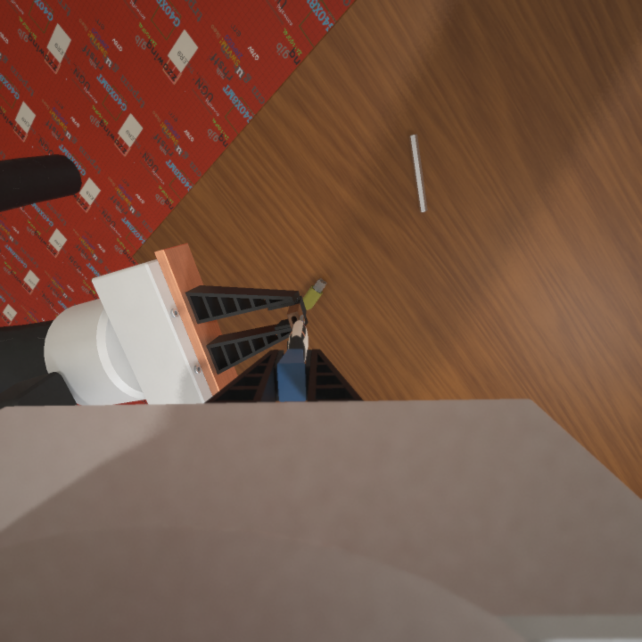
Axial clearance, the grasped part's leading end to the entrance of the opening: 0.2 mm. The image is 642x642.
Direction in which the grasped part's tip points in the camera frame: [0.00, -0.28, 0.96]
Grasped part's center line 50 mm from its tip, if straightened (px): [295, 359]

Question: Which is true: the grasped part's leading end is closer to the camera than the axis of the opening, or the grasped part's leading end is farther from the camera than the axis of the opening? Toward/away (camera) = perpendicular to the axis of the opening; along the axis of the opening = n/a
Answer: Closer

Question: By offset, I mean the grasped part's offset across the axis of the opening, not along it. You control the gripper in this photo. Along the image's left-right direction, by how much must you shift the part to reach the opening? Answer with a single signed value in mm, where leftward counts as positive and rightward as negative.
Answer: +3.2 mm

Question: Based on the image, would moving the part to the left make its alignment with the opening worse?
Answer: No

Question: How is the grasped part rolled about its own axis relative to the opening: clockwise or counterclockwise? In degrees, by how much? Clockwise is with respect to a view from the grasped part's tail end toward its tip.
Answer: Clockwise, 14.9 degrees

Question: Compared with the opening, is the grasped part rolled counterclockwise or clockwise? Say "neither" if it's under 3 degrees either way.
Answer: Clockwise
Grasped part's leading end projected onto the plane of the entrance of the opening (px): [302, 320]
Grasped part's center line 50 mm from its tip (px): [295, 360]
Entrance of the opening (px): [295, 322]
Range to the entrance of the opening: 18.2 cm
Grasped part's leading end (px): [302, 320]
